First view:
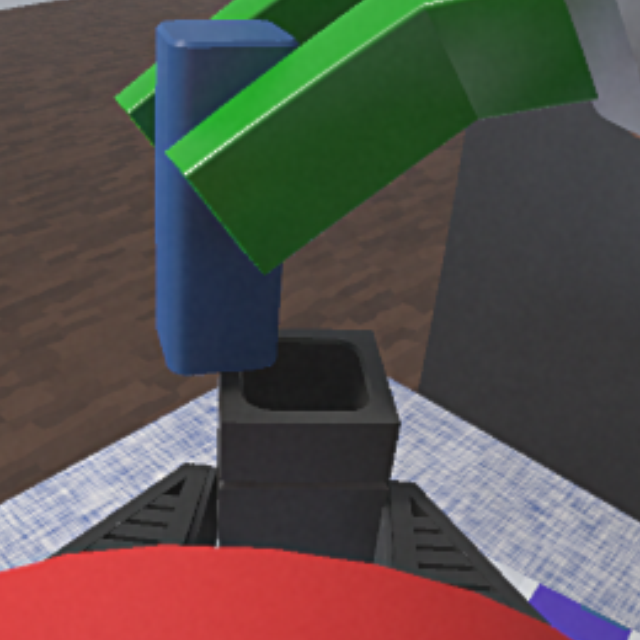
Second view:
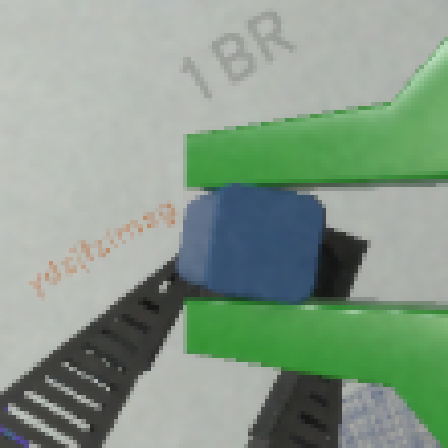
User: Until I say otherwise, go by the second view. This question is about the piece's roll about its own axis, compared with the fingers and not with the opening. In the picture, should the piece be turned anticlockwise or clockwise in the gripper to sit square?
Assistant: anticlockwise
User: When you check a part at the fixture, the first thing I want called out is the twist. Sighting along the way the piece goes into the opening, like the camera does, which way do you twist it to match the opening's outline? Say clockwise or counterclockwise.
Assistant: clockwise
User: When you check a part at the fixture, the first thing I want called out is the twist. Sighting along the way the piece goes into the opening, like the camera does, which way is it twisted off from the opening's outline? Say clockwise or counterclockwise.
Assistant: counterclockwise
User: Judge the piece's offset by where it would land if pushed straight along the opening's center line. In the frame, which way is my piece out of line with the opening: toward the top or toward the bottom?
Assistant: top
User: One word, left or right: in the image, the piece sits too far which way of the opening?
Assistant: left
